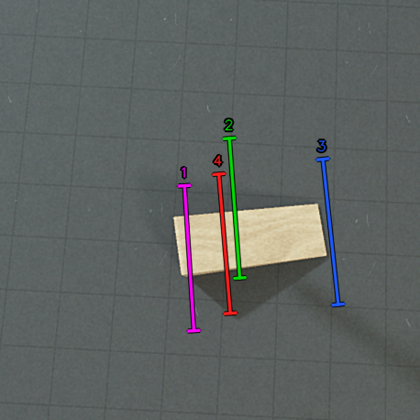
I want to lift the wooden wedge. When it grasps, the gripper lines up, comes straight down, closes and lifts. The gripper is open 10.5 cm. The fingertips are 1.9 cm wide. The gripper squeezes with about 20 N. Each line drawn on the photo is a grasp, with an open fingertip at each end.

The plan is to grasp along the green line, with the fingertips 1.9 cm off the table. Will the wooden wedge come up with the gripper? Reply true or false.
true
